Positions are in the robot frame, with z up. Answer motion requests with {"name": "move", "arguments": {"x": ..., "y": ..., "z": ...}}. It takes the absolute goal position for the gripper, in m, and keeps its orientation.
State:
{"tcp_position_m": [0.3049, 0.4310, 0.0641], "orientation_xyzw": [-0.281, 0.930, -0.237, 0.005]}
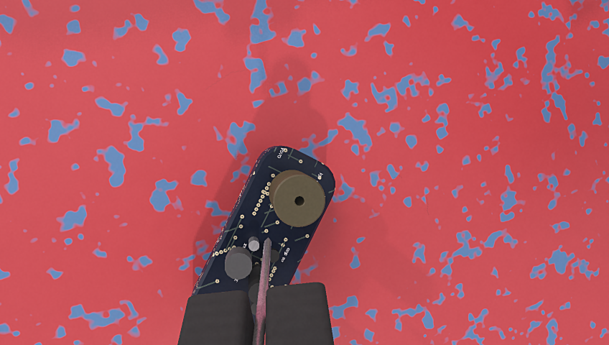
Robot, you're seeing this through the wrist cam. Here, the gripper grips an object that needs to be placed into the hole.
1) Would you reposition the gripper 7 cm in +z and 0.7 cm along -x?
{"name": "move", "arguments": {"x": 0.2979, "y": 0.4310, "z": 0.1341}}
